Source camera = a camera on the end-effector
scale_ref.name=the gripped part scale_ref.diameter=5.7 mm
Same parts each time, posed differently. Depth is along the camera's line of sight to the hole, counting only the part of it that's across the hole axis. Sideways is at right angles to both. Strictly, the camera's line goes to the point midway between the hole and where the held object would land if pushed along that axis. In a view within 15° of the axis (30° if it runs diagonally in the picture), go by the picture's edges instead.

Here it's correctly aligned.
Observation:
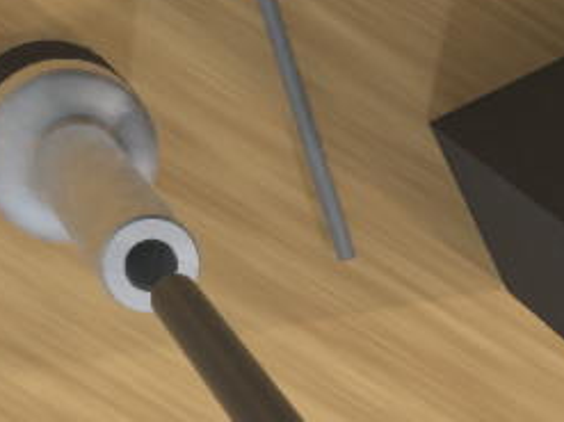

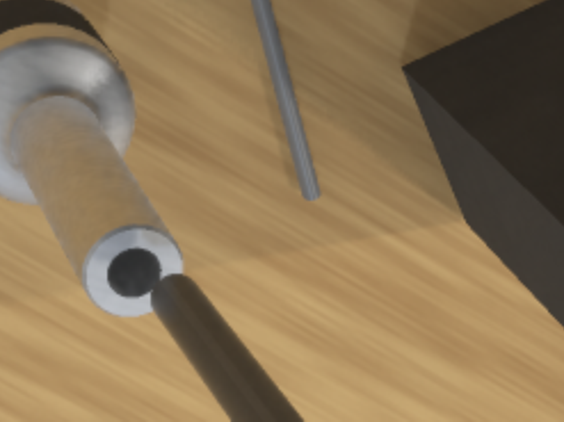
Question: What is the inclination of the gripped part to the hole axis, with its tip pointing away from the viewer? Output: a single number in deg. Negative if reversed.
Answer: 9
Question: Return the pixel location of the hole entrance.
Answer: (134, 273)
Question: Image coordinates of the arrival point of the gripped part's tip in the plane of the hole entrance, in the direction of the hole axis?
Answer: (159, 272)
